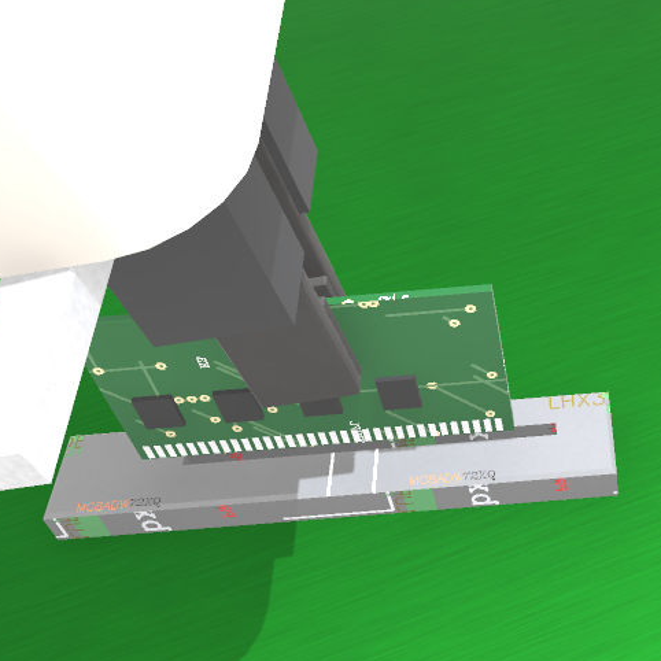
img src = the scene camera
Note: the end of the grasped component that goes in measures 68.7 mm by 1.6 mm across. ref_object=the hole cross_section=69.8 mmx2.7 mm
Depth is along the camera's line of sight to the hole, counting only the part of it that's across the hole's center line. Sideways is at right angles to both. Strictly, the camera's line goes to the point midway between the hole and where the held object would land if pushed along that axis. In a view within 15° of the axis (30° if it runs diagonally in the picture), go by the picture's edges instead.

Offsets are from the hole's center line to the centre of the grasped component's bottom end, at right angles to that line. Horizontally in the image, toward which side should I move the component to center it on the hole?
The right.

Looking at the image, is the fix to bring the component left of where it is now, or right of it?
The fix is to bring it right.

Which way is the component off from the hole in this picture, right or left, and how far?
Left, 7 mm
